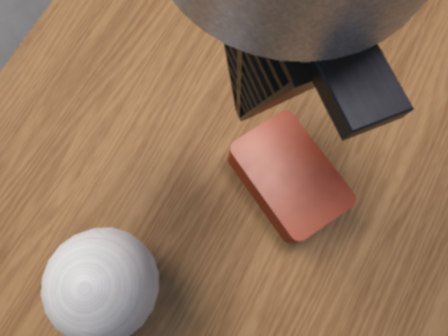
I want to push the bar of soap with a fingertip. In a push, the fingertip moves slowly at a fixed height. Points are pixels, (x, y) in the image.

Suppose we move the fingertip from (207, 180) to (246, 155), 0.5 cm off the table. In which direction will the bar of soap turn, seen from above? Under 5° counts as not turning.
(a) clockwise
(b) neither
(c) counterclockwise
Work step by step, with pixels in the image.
In the image, it goes mostly right.
The center of mass is at (287, 177).
The push's line passes above the center of mass.
Pushing right, above the center of mass, turns it clockwise.
Answer: a
